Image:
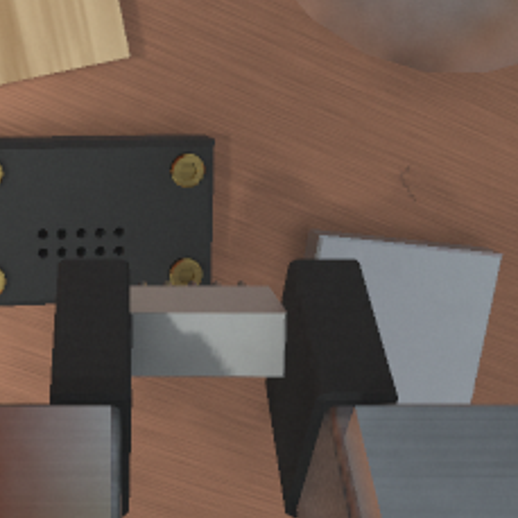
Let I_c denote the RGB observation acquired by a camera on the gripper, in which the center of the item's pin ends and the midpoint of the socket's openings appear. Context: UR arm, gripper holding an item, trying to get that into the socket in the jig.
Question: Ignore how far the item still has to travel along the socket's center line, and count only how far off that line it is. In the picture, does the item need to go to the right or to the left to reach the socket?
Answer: It needs to go to the left.

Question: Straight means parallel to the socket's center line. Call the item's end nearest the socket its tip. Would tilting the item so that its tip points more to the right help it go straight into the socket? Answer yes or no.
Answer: no

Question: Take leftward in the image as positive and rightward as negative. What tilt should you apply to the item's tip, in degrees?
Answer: 8°
